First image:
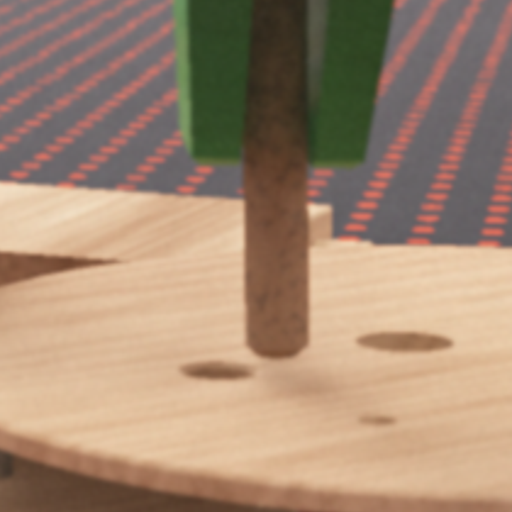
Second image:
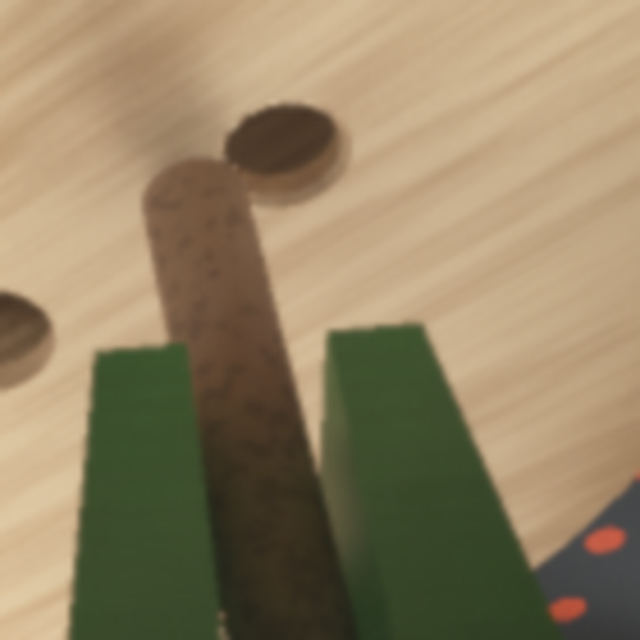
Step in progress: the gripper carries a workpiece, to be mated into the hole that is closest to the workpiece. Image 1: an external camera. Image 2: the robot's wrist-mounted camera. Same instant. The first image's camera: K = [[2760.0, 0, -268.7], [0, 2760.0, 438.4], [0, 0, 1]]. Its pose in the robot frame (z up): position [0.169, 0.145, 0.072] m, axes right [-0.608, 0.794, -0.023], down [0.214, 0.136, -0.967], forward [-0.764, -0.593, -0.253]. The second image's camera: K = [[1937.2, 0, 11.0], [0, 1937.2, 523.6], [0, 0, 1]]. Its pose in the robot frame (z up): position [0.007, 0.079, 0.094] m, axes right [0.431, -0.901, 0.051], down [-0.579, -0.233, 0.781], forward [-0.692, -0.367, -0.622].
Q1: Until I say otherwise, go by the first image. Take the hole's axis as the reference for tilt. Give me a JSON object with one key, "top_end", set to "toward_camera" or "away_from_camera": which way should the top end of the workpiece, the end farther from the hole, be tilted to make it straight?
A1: {"top_end": "away_from_camera"}

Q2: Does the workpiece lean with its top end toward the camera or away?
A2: toward

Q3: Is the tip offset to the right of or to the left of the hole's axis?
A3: Right

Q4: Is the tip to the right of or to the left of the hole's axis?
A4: Right

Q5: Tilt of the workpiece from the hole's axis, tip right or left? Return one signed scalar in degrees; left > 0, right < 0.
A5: -1.9
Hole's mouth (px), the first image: (219, 370)
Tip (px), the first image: (277, 354)
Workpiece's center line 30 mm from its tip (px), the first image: (274, 15)
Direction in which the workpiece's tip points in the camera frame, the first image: [0.06, 0.96, 0.27]
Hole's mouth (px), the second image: (283, 156)
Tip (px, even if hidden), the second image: (191, 187)
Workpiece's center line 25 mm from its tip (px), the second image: (272, 549)
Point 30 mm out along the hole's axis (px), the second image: (377, 610)
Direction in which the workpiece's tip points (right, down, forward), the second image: [-0.08, -0.76, 0.64]
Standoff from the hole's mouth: 1.5 mm
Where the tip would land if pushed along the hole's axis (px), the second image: (188, 169)
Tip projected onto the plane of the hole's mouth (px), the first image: (276, 370)

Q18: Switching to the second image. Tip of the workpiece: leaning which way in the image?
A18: Left
